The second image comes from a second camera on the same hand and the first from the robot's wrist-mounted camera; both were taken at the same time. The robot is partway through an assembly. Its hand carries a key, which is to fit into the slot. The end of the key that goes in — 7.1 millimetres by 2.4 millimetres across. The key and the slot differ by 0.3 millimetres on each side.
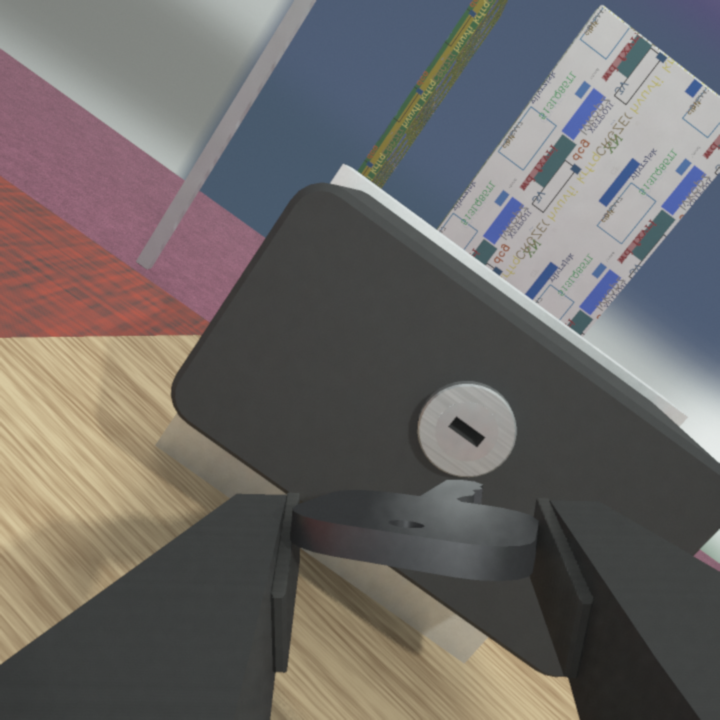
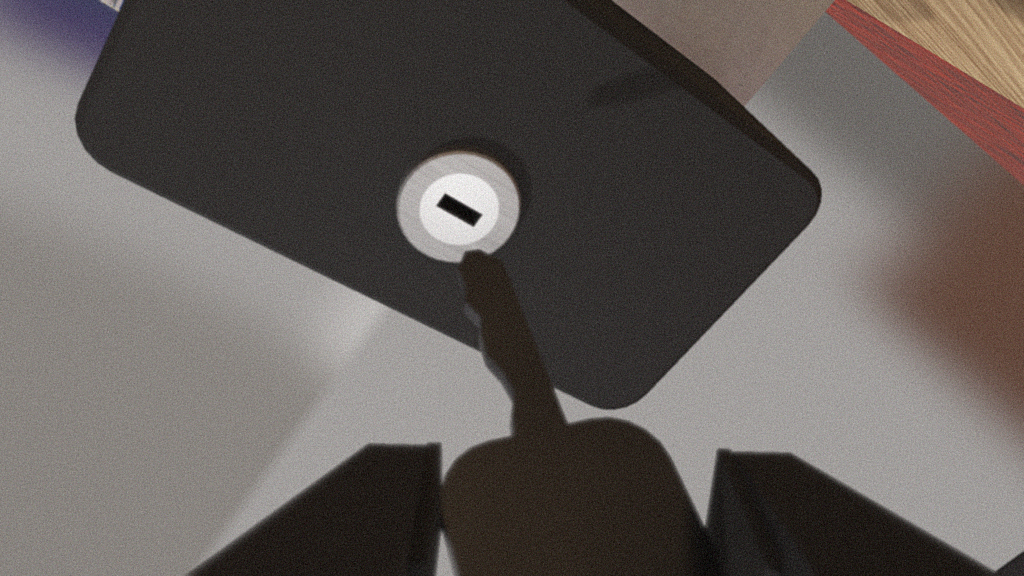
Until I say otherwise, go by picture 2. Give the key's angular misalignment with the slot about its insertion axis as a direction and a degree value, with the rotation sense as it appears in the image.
anticlockwise 33 deg

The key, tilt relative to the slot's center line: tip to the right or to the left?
Left

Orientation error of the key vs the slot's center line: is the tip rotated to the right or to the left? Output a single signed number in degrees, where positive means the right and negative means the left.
-9

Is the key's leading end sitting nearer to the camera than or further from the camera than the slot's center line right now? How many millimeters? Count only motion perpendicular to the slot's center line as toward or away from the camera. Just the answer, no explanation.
3.5 mm nearer

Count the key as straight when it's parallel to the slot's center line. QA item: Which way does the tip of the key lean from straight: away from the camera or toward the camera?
The tip leans 17° toward the camera.

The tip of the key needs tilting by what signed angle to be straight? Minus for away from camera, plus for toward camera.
-17°
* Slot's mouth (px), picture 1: (466, 431)
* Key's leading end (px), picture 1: (468, 487)
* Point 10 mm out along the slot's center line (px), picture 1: (468, 448)
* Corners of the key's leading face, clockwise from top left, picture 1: (462, 480), (474, 481), (473, 494), (461, 493)
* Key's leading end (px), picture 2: (471, 255)
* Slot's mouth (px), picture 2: (459, 210)
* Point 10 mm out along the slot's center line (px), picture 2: (463, 239)
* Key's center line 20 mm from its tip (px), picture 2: (513, 368)
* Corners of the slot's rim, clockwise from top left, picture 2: (444, 192), (483, 214), (473, 227), (435, 205)
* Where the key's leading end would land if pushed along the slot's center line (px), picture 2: (461, 190)
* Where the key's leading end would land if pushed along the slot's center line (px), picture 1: (463, 447)

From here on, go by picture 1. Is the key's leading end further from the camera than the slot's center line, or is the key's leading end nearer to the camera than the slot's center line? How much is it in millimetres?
3.4 mm further

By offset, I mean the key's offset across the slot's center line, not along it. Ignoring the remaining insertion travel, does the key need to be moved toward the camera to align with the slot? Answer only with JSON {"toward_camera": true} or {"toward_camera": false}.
{"toward_camera": true}
